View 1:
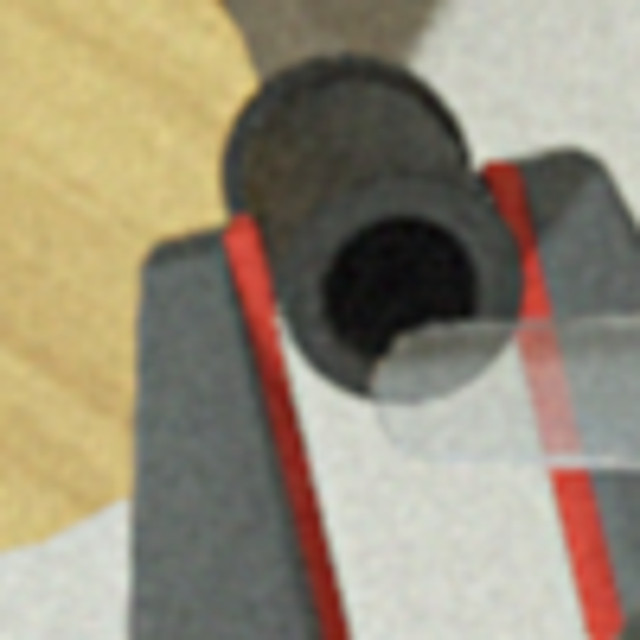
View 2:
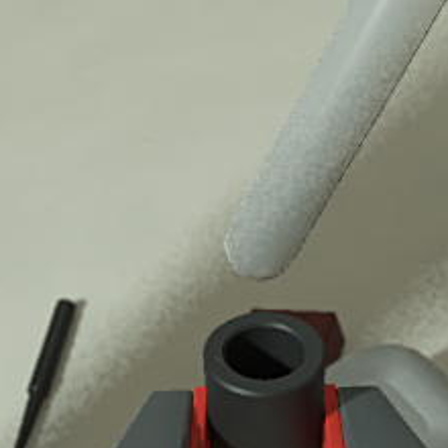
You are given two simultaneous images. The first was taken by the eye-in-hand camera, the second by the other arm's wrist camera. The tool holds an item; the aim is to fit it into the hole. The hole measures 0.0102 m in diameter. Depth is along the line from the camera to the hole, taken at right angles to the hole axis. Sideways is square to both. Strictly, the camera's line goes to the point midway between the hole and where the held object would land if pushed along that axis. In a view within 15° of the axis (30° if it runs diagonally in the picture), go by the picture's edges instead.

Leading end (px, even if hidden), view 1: [408, 395]
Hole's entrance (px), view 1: [404, 291]
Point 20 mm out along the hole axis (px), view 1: [445, 372]
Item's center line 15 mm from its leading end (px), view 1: [548, 392]
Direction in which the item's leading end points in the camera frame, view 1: [-0.70, 0.08, 0.71]
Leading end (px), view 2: [245, 271]
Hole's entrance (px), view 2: [264, 350]
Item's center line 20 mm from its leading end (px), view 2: [327, 125]
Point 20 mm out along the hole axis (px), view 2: [262, 224]
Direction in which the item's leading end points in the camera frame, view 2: [-0.43, 0.76, 0.49]
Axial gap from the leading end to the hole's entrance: 15.0 mm
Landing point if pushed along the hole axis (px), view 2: [248, 363]
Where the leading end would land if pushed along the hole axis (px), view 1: [380, 333]

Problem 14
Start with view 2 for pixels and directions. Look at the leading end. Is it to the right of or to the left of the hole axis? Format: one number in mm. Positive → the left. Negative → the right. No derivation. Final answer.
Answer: 2.1

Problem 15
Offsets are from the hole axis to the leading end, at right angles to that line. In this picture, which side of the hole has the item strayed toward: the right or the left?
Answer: It has strayed toward the left.

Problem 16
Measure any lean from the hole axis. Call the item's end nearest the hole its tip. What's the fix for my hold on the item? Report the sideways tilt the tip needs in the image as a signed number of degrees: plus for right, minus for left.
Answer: 27.6°

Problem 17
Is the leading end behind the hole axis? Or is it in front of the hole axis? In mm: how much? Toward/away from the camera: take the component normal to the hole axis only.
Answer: 2.4 mm in front

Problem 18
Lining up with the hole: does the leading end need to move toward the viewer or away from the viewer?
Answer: Away

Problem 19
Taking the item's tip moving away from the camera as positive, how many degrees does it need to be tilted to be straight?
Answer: 9.5°

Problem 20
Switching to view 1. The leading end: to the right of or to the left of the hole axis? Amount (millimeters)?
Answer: 2.6 mm left

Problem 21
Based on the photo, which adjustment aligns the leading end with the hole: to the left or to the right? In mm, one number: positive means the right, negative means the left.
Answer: 2.6
